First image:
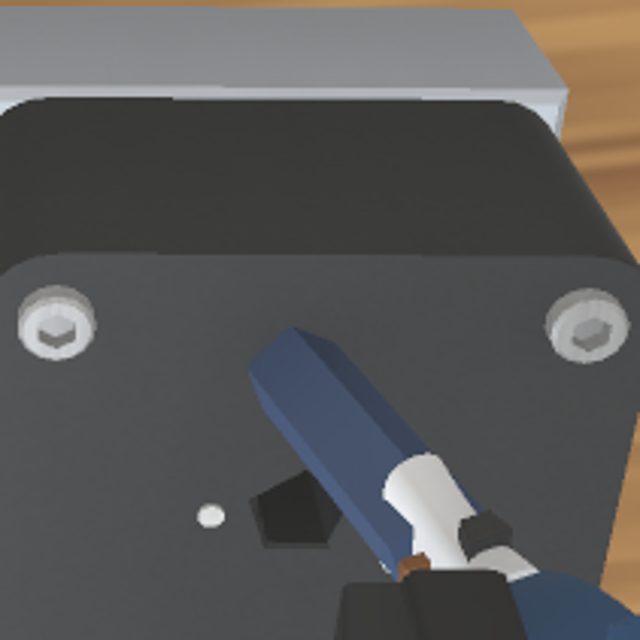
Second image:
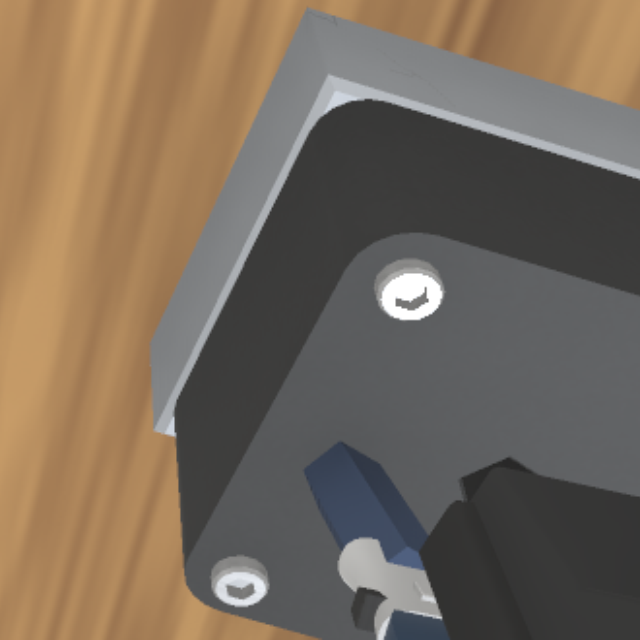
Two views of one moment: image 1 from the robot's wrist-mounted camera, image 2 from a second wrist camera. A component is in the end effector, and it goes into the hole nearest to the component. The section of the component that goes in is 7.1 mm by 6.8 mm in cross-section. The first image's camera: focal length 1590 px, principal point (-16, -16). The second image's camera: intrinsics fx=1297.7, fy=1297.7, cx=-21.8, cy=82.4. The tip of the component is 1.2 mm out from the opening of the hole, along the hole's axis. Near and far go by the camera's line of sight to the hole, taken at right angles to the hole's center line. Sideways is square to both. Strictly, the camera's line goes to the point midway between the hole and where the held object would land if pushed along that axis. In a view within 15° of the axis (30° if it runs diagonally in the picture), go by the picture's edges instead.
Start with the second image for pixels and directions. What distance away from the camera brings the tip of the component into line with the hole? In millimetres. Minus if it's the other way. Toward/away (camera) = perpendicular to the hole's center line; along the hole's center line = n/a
7

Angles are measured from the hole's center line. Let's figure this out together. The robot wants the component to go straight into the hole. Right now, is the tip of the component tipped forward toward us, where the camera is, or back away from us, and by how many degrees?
Back away from us, 16 degrees.

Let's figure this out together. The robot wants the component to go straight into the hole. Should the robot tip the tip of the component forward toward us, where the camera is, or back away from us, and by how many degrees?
Forward toward us, 16 degrees.

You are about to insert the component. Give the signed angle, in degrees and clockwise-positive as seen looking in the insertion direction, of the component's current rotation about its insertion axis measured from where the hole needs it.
-4°

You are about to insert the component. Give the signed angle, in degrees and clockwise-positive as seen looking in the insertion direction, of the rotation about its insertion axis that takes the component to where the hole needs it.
+4°

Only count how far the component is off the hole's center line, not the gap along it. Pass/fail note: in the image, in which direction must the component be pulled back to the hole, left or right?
Right

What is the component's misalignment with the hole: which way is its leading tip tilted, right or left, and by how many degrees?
Left, 11 degrees

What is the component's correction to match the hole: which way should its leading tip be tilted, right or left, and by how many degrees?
Right, 11 degrees
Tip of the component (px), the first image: (288, 364)
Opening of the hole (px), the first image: (301, 513)
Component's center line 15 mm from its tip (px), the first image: (403, 504)
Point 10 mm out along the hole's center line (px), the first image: (327, 614)
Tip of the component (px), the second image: (340, 476)
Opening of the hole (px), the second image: (502, 491)
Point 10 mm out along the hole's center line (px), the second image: (533, 578)
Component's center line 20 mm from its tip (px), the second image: (413, 598)
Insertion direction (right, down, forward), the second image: [0.09, -0.47, 0.88]
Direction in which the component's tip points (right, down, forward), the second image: [-0.01, -0.17, 0.99]
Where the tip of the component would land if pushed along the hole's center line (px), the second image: (338, 467)
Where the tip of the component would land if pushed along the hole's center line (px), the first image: (285, 354)

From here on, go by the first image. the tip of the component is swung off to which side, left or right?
left
